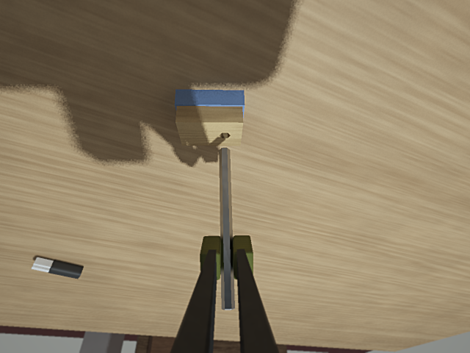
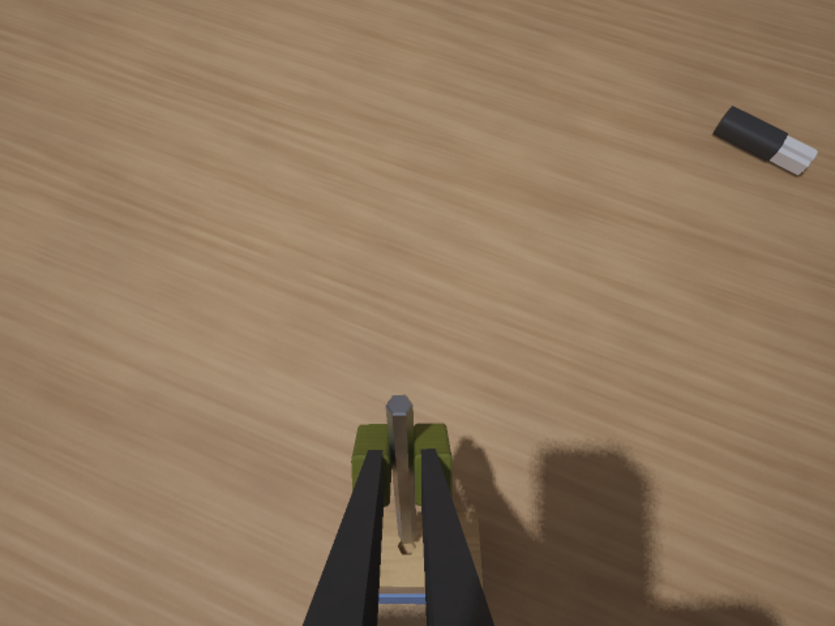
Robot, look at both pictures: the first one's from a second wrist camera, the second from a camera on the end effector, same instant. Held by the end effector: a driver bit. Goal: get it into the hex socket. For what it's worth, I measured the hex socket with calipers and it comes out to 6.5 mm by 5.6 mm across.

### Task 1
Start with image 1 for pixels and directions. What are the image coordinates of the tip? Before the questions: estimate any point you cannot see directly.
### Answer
(224, 149)

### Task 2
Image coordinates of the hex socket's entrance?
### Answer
(224, 135)

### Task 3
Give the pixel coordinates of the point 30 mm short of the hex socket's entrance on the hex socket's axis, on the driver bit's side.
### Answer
(225, 186)

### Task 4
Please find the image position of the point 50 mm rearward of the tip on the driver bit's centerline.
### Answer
(226, 243)

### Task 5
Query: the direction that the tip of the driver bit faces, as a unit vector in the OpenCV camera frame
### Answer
[-0.03, -0.94, 0.35]

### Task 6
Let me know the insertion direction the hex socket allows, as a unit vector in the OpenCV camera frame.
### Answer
[-0.02, -0.92, 0.39]

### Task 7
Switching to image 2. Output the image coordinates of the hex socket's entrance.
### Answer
(406, 546)

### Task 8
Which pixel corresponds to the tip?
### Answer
(407, 535)

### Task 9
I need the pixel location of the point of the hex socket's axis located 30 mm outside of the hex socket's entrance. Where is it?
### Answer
(406, 515)

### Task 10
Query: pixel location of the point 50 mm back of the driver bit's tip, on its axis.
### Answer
(403, 465)

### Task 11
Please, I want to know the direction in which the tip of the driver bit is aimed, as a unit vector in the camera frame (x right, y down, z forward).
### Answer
[0.01, 0.68, 0.73]

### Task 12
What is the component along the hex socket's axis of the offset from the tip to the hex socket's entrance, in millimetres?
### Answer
8 mm

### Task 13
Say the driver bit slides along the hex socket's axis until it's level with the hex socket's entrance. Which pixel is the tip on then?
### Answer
(407, 543)

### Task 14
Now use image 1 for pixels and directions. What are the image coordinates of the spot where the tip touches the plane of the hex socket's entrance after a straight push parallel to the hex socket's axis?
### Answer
(224, 136)

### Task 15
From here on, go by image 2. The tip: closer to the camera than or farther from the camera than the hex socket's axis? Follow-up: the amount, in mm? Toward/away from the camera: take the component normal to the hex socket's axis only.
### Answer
Farther, 1 mm

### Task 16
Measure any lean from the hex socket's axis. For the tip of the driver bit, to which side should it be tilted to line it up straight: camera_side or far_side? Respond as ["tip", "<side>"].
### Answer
["tip", "far_side"]

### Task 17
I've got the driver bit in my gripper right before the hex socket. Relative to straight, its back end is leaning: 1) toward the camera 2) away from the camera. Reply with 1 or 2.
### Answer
2

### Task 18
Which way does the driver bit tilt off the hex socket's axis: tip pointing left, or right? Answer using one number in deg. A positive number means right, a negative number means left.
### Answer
+1

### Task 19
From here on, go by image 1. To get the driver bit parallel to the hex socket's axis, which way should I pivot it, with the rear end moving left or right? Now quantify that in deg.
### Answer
Left, 1°

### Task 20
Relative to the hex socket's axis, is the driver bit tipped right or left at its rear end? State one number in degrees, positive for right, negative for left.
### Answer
+1
